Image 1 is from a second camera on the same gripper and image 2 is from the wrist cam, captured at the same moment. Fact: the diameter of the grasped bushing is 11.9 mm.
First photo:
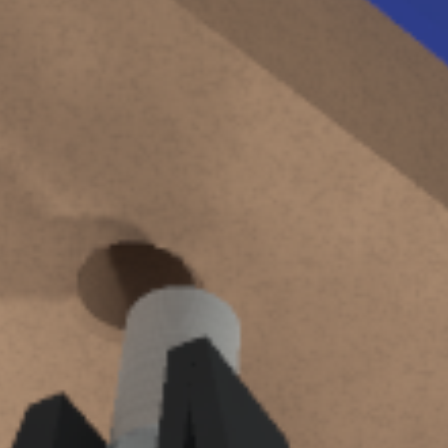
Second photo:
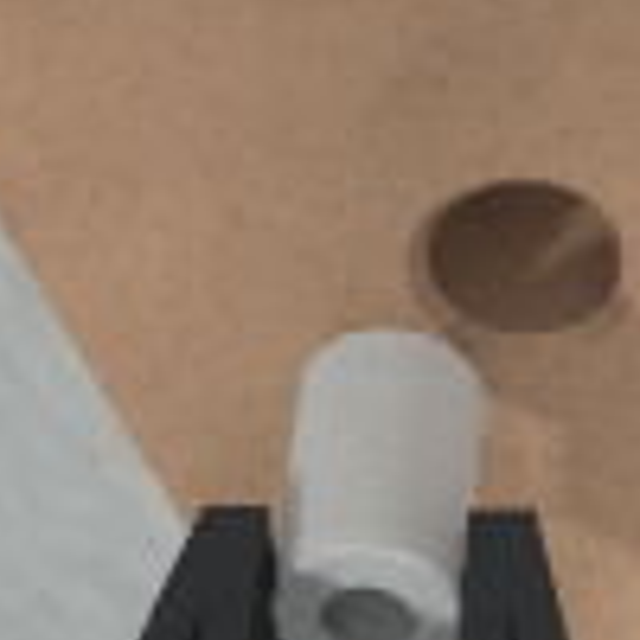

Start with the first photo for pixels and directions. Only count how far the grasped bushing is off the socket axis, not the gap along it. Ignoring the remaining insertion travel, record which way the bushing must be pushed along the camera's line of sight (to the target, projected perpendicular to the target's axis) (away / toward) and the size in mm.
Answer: Away, 6.1 mm
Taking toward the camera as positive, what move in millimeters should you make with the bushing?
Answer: -6.1 mm
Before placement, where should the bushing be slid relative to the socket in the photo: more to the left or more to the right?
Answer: It should be slid more to the left.
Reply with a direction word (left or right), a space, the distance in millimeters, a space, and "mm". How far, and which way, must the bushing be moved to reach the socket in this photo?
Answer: left 5.6 mm
